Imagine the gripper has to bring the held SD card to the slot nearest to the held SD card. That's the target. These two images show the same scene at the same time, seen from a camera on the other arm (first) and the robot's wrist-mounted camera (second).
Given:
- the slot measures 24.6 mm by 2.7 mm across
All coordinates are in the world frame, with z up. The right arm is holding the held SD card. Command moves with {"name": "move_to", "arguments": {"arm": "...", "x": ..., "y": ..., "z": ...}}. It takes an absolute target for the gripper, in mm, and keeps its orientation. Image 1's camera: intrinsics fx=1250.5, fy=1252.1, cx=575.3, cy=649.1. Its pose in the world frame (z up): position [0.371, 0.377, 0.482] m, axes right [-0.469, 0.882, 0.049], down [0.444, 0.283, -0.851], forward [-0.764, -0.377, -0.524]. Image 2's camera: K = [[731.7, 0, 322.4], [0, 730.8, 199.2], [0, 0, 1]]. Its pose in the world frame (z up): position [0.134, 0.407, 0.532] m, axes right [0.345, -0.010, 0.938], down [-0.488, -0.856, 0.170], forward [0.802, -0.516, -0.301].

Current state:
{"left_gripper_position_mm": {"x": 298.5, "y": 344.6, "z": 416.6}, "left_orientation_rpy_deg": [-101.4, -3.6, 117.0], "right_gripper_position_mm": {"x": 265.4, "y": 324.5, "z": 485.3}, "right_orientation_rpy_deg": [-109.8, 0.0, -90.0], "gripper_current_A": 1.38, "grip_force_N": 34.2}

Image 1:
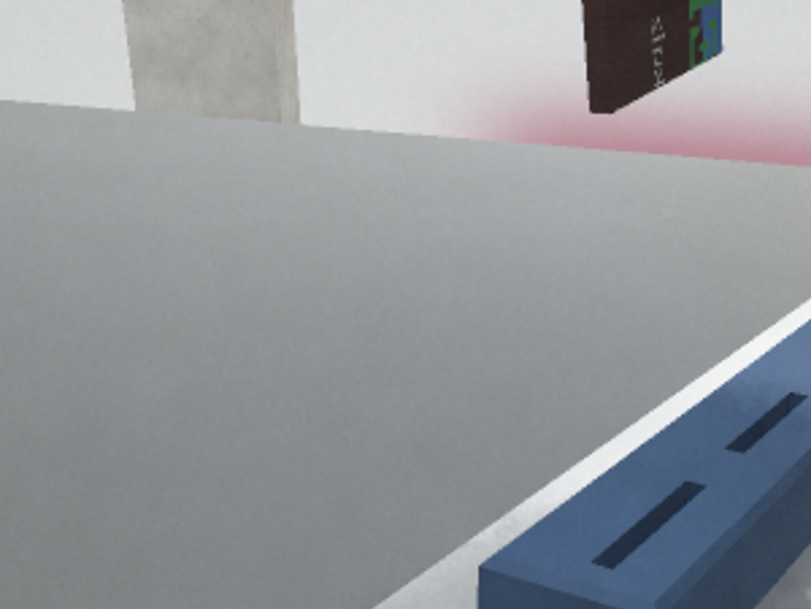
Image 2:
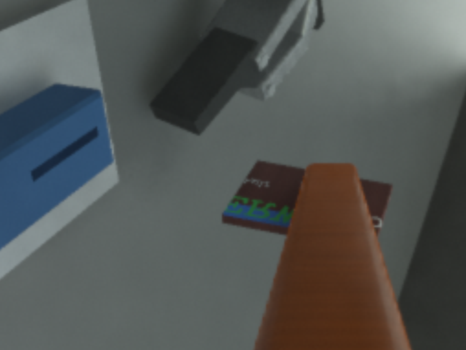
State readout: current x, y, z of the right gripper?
{"x": 265.4, "y": 324.5, "z": 485.3}
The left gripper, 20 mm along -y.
{"name": "move_to", "arguments": {"arm": "left", "x": 298.5, "y": 324.6, "z": 416.6}}
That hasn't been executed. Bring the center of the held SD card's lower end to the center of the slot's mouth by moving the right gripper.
{"name": "move_to", "arguments": {"arm": "right", "x": 263.9, "y": 326.9, "z": 441.3}}
